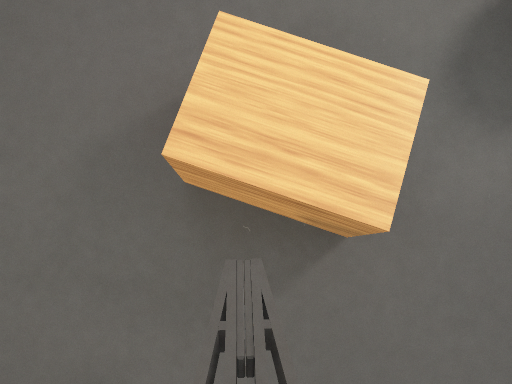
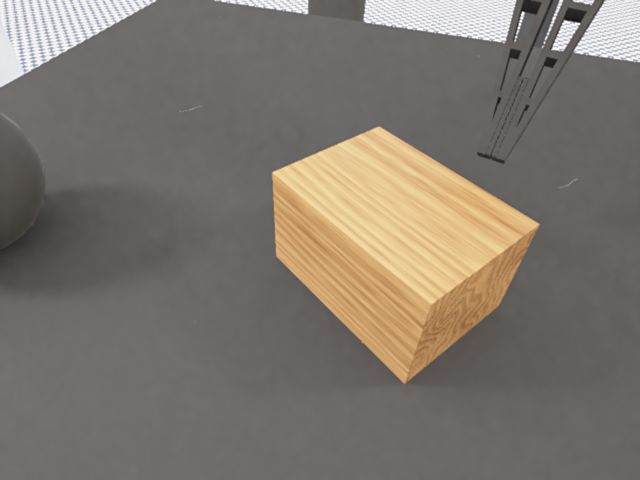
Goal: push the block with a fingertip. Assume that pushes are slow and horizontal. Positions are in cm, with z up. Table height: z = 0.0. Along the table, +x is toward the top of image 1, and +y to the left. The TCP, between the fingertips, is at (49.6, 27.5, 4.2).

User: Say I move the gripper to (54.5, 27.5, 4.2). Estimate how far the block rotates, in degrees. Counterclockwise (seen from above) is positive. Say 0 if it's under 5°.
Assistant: -22

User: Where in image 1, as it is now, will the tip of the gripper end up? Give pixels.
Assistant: (245, 128)

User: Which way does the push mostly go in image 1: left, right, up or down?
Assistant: up

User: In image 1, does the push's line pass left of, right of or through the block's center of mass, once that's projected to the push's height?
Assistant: Left of it

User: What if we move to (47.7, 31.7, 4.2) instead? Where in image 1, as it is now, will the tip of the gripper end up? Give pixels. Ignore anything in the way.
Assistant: (113, 328)

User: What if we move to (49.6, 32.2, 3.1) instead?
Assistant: (114, 267)

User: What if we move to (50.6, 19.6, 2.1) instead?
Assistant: (438, 239)

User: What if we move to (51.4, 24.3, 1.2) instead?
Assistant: (318, 223)

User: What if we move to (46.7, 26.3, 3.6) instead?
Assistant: (279, 354)
